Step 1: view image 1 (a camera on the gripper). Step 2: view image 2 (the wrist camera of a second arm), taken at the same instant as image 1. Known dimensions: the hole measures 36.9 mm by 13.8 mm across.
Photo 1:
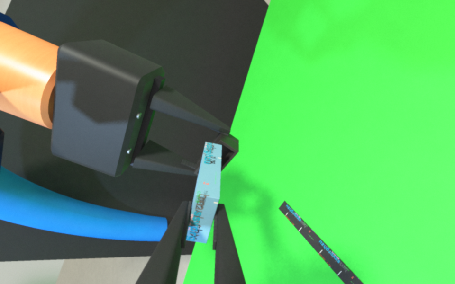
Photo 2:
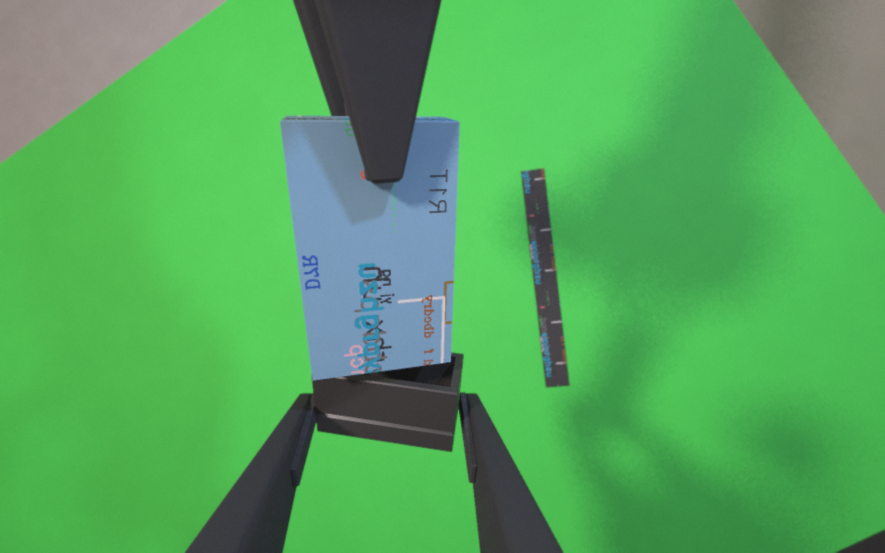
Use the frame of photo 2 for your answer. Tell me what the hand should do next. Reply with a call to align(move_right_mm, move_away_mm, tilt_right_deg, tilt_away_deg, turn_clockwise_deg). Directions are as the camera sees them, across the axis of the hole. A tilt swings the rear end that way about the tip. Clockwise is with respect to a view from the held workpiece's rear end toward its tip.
align(2.8, 5.8, 2, -3, 22)

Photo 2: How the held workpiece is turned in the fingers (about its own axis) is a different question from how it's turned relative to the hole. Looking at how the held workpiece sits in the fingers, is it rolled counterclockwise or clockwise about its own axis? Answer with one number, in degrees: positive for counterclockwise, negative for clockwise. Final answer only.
-8
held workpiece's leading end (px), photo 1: [209, 162]
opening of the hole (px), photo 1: [215, 163]
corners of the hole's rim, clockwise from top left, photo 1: [221, 143], [234, 152], [210, 180], [197, 172]
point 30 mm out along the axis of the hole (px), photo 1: [211, 185]
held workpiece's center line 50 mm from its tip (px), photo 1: [203, 205]
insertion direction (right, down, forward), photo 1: [0.05, -0.46, 0.89]
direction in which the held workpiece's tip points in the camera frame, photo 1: [0.00, -0.45, 0.89]
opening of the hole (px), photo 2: [391, 362]
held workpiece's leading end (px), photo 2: [381, 357]
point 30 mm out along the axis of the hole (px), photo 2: [391, 271]
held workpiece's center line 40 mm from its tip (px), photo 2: [375, 216]
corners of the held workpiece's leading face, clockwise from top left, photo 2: [313, 352], [439, 337], [450, 362], [312, 381]
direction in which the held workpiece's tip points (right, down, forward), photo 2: [-0.02, 0.91, 0.41]
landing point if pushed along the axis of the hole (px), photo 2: [381, 376]
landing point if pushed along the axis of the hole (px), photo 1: [210, 158]

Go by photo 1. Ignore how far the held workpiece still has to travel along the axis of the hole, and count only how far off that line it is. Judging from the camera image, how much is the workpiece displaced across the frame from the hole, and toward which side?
5.2 mm toward the left
